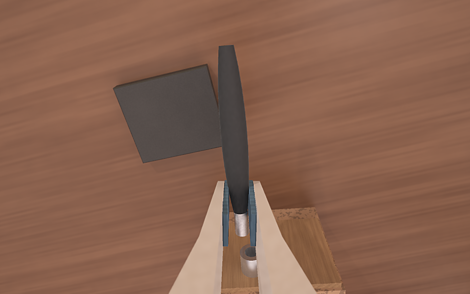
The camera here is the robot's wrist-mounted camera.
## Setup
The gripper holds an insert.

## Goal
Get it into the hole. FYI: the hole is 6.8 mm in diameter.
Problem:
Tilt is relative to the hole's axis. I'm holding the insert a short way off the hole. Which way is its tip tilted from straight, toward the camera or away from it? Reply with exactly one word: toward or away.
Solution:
toward
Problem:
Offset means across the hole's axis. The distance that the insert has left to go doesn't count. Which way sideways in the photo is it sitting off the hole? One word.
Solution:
left
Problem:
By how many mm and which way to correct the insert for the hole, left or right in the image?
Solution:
3.7 mm right
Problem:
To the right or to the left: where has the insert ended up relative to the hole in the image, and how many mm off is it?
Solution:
To the left, 3.7 mm
